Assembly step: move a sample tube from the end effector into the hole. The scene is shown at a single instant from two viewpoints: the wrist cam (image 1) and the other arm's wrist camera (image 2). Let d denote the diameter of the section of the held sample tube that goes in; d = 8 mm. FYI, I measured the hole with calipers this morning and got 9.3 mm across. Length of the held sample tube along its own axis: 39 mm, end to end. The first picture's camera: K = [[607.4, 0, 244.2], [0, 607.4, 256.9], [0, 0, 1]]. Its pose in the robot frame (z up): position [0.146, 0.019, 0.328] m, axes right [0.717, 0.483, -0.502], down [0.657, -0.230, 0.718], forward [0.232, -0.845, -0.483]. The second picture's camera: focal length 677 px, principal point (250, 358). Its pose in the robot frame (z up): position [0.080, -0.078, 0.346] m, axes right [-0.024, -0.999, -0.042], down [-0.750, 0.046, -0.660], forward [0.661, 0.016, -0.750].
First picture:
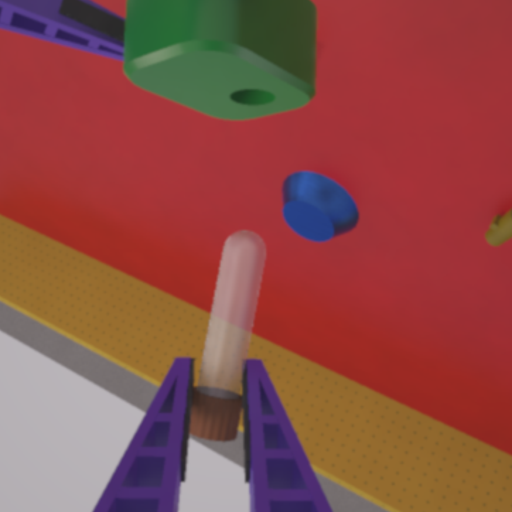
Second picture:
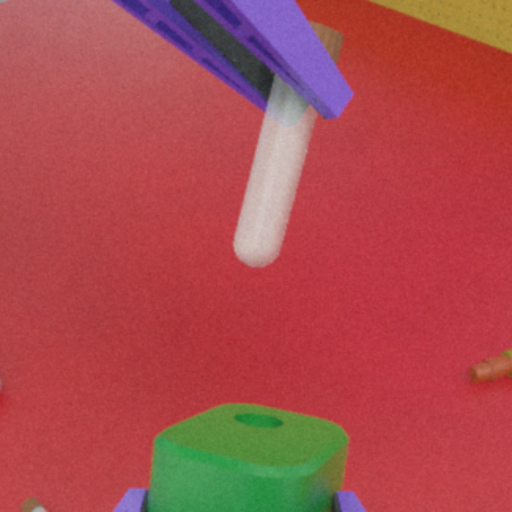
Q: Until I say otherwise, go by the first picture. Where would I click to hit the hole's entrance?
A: (252, 97)
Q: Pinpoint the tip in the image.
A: (248, 231)
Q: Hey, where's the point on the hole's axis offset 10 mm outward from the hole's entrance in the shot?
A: (251, 145)
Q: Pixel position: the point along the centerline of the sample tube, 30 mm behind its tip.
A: (219, 386)
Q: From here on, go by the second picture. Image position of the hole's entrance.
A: (258, 420)
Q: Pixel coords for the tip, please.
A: (251, 265)
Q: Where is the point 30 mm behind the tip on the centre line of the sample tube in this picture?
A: (298, 86)
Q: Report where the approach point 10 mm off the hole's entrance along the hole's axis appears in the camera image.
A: (265, 367)
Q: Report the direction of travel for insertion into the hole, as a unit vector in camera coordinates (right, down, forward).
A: [-0.12, 0.98, 0.17]
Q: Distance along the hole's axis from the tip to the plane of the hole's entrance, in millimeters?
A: 28 mm
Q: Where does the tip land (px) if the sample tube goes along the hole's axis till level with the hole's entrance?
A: (233, 421)
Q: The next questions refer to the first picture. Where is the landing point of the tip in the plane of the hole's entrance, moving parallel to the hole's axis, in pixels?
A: (252, 87)
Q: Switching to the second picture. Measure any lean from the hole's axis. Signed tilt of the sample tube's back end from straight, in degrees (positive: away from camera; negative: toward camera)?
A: -6°
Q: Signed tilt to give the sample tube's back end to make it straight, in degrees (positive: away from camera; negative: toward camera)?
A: +6°
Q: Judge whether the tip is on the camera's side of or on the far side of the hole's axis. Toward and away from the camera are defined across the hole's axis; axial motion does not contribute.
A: Camera's side
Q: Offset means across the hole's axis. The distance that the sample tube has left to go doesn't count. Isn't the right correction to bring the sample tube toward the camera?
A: No
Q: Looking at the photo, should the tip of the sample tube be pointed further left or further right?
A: It should be pointed further right.
